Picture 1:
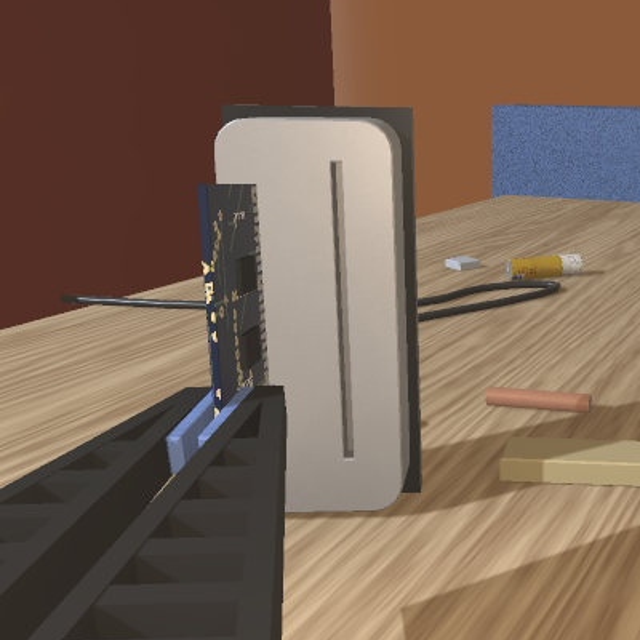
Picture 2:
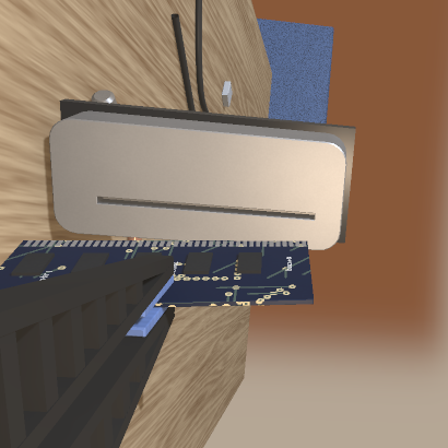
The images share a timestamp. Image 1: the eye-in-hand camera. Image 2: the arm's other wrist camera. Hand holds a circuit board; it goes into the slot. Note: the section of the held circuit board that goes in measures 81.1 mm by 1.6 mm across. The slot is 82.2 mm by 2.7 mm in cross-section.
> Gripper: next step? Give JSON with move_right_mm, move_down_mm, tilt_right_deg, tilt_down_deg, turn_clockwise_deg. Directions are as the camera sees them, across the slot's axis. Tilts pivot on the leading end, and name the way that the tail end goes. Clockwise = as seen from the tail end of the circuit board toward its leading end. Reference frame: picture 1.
{"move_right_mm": 6.2, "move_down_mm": 0.0, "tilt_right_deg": -4, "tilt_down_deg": 6, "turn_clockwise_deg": 2}
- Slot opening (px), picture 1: (342, 316)
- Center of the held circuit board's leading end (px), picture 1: (265, 378)
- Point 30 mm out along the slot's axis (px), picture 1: (317, 349)
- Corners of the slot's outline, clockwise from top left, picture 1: (330, 165), (341, 165), (353, 456), (343, 456)
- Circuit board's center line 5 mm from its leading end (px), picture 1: (259, 383)
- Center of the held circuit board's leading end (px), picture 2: (172, 242)
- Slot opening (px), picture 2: (208, 208)
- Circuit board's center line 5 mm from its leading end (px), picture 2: (169, 250)
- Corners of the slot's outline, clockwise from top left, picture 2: (99, 197), (312, 213), (312, 219), (99, 203)
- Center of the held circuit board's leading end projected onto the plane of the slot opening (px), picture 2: (208, 193)
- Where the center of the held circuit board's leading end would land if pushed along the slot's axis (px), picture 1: (318, 316)
